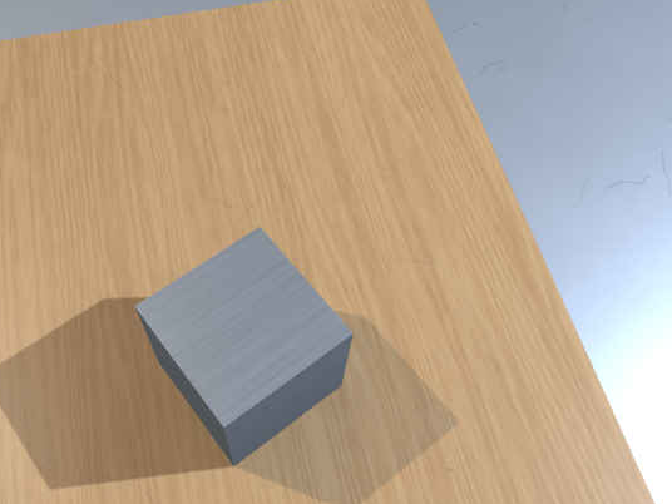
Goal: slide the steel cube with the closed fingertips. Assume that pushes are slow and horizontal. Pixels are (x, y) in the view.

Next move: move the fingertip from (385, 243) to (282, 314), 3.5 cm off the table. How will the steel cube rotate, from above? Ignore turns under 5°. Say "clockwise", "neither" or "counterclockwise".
neither
